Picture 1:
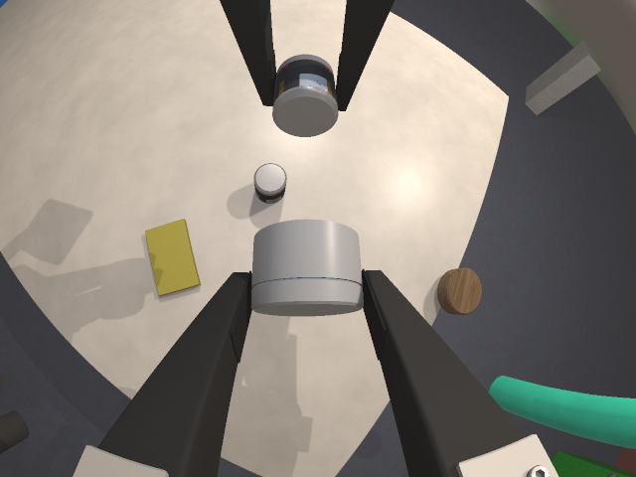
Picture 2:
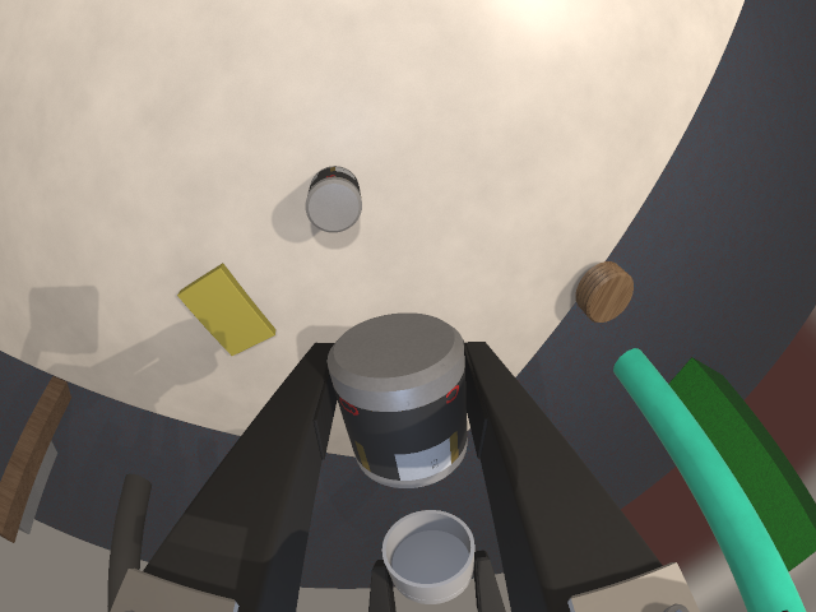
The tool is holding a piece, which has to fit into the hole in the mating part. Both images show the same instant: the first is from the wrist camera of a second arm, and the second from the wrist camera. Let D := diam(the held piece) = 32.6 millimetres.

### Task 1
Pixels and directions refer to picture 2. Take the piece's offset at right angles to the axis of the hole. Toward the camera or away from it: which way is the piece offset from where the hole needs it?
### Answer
Away
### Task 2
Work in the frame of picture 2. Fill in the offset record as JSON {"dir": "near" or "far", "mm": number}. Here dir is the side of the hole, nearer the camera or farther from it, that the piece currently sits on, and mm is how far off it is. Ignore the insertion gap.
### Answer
{"dir": "far", "mm": 1}
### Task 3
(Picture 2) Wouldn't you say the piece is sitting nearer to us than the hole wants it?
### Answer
No
